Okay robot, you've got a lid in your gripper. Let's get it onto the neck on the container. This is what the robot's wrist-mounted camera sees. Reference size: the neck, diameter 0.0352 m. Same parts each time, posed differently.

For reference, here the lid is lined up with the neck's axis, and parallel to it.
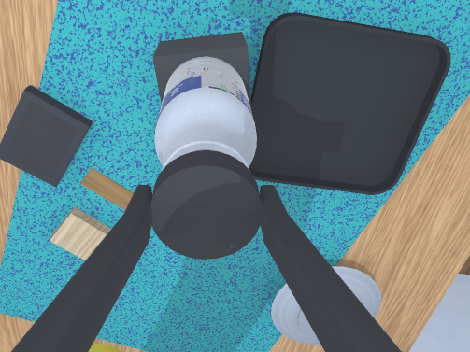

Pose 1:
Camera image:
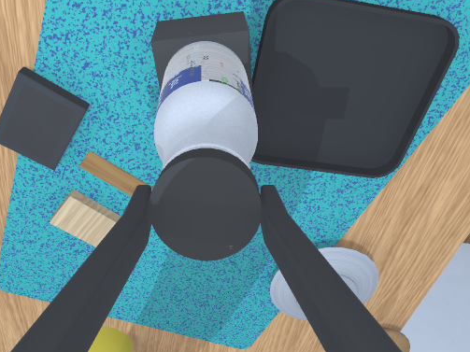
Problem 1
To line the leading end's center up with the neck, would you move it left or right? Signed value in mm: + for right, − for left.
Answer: -0.2
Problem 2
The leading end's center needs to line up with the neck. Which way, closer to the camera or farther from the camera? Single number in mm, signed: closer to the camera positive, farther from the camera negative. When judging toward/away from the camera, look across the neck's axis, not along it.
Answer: 0.0
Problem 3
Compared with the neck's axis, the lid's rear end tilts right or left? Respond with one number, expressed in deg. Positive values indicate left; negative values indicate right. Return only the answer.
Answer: 4
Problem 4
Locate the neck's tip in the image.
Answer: (206, 184)
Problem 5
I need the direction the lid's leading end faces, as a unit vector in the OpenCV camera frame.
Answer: [0.04, -0.41, 0.91]

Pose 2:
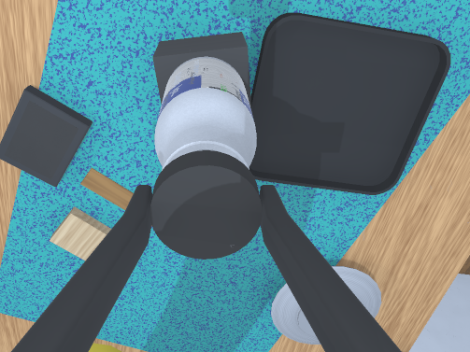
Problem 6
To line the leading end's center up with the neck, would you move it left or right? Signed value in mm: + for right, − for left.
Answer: 0.0
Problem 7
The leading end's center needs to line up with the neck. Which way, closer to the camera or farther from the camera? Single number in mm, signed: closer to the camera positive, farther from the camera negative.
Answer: 0.0
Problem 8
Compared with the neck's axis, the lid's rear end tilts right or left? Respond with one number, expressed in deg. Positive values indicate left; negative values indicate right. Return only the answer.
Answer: -1
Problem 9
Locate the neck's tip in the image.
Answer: (205, 183)
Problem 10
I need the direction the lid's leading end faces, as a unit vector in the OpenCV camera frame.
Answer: [-0.03, -0.55, 0.83]

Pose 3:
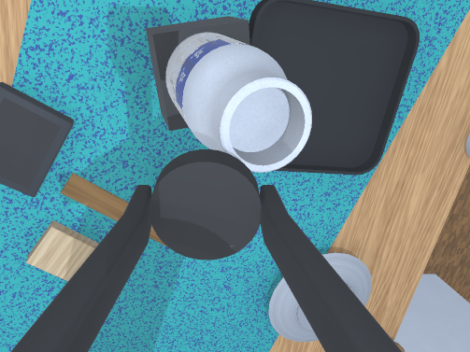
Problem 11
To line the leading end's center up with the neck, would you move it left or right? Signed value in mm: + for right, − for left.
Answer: 23.9
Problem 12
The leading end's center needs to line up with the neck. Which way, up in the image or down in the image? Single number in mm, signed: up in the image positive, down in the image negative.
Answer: 23.4
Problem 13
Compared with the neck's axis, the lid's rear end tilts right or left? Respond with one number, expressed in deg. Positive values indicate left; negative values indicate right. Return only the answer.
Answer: 14
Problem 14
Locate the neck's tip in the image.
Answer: (267, 128)
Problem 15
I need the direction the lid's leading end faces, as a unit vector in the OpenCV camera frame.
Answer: [0.01, -0.49, 0.87]

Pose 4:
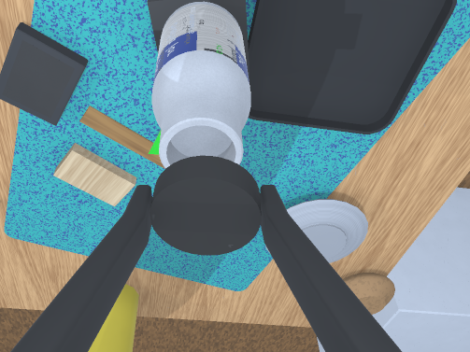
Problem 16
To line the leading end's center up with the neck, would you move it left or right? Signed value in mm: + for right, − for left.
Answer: -2.3
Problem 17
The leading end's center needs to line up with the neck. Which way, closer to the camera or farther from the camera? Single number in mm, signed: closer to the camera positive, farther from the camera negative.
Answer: -2.6
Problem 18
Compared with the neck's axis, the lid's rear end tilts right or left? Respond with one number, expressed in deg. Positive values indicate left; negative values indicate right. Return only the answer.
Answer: 3
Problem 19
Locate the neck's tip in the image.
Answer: (201, 154)
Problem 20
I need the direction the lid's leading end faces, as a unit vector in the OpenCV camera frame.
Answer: [0.03, -0.71, 0.70]

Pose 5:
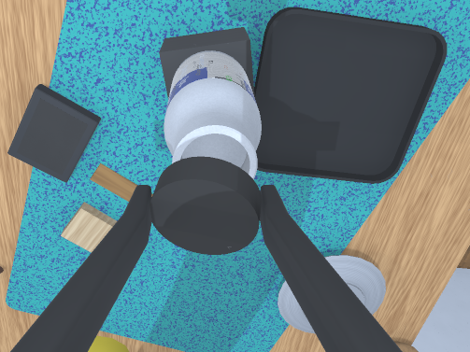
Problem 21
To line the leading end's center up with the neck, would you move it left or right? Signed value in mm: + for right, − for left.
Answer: 2.8
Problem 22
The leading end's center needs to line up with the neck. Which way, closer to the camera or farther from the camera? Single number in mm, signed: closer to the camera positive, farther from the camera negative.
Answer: 0.9
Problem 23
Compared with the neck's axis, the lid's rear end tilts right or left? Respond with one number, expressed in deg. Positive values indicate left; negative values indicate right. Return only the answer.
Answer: 11
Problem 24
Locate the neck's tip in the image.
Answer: (214, 166)
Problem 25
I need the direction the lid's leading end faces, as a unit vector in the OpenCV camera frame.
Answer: [0.16, -0.73, 0.67]

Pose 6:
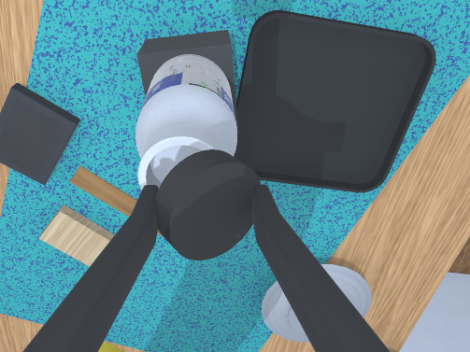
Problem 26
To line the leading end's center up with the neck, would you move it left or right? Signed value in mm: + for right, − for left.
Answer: -7.0
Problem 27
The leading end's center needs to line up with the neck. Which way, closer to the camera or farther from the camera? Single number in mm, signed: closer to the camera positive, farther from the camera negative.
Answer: 0.3
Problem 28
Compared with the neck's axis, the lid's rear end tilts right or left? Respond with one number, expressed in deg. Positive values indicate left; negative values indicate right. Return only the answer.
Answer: -33
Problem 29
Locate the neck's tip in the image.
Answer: (183, 179)
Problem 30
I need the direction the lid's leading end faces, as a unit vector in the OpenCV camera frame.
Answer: [-0.56, -0.48, 0.68]

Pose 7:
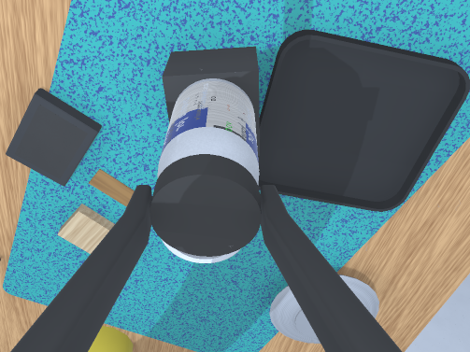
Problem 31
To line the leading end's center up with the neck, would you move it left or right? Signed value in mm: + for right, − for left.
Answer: -0.3
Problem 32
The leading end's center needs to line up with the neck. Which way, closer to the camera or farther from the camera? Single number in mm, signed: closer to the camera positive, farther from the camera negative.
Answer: -18.8
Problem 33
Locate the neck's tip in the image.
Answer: (203, 233)
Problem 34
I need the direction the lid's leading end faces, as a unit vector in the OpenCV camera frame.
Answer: [0.04, -0.68, 0.73]
